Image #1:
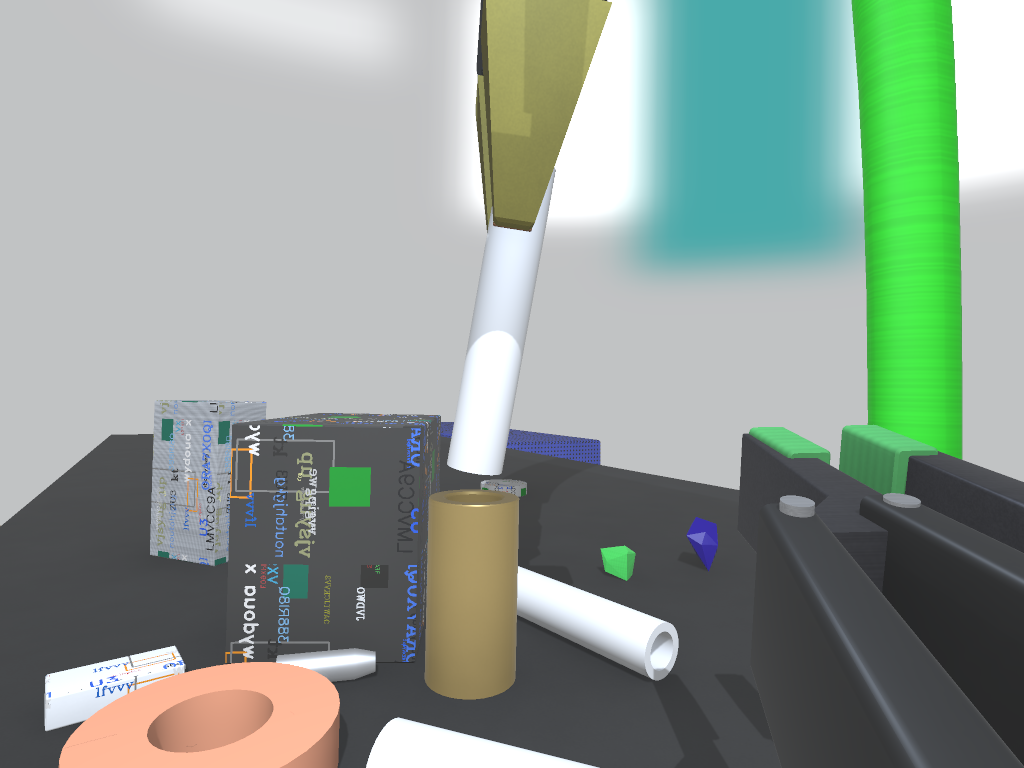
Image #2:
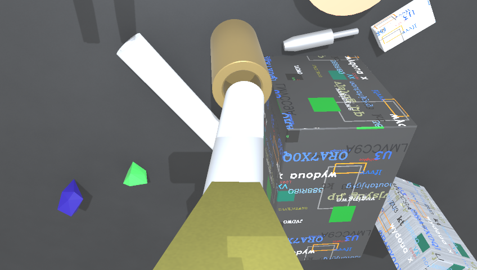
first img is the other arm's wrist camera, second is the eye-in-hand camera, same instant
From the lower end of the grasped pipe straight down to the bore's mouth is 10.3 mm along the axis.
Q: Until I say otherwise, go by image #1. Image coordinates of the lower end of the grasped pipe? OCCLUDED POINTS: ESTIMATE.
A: [474, 467]
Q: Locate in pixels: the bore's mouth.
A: [474, 496]
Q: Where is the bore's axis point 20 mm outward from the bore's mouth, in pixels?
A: [475, 440]
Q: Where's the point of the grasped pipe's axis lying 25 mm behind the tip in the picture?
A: [486, 399]
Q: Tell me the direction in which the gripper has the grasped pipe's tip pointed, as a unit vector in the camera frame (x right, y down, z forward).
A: [-0.18, 0.98, 0.04]
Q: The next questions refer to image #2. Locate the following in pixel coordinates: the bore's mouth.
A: [242, 89]
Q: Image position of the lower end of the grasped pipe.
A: [244, 99]
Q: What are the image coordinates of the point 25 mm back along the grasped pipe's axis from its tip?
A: [241, 124]
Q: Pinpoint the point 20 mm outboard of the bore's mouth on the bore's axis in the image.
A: [246, 109]
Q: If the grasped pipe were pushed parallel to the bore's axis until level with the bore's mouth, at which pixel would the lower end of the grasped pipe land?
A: [242, 89]
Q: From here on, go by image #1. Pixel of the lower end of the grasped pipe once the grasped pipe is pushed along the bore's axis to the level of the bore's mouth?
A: [473, 496]
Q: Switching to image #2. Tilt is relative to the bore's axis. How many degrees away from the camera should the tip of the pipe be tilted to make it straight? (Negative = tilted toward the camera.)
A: -6°
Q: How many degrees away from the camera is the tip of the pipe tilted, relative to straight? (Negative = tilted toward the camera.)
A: 6°
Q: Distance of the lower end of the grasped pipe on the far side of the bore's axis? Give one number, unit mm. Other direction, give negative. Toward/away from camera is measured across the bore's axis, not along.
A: 0.0
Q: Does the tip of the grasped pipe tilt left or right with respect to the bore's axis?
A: Right
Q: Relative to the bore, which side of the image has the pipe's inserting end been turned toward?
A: Right
